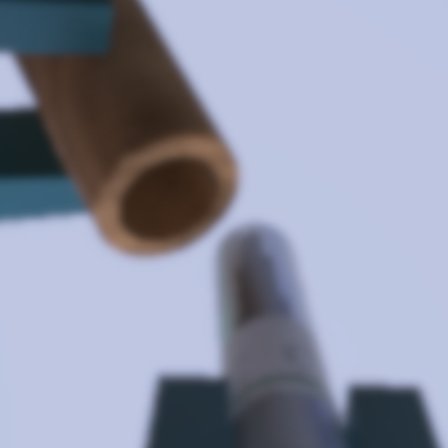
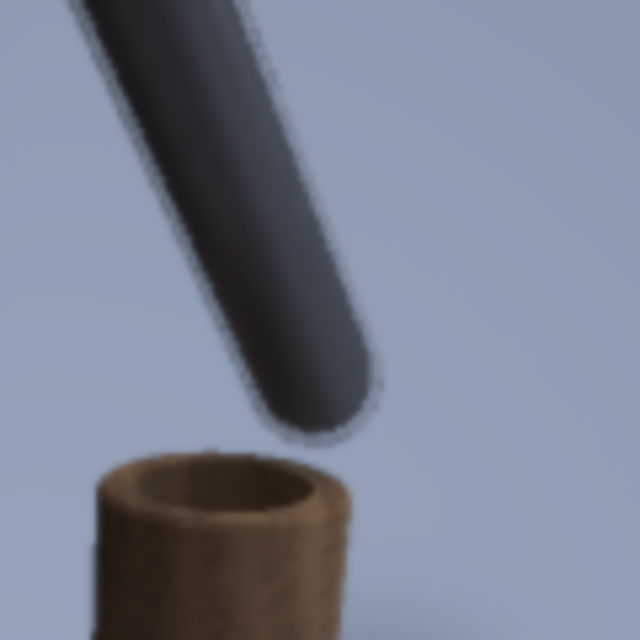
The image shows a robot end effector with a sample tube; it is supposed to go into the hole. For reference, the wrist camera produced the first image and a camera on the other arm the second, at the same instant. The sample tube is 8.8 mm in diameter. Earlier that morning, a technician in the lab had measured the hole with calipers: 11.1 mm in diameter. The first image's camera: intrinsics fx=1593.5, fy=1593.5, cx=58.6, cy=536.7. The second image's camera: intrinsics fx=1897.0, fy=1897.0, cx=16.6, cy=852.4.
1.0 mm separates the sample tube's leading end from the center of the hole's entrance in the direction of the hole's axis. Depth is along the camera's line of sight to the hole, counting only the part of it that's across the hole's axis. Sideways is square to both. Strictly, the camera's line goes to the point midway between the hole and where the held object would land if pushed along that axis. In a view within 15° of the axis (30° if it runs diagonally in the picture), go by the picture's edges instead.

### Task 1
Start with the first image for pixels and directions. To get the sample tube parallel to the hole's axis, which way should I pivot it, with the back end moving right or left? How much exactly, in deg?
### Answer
6° right
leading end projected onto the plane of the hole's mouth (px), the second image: (334, 441)
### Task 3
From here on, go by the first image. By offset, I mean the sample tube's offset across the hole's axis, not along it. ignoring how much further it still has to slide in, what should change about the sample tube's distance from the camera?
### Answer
make it closer
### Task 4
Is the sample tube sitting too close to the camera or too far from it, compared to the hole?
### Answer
Too far
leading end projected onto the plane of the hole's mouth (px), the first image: (249, 248)
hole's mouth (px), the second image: (224, 485)
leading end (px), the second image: (336, 427)
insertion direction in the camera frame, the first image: [-0.30, -0.76, 0.58]
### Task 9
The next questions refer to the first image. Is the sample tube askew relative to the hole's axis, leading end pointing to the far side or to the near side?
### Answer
far side
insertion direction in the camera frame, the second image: [-0.01, 0.89, 0.46]
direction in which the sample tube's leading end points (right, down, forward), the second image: [0.42, 0.57, 0.71]
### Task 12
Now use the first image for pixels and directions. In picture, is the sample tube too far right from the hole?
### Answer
Yes
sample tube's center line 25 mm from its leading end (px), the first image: (264, 325)
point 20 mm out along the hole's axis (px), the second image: (245, 142)
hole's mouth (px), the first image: (169, 200)
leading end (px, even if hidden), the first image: (252, 253)
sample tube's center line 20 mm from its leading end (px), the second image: (233, 180)
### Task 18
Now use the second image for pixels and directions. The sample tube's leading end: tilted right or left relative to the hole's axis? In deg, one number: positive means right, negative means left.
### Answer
+22
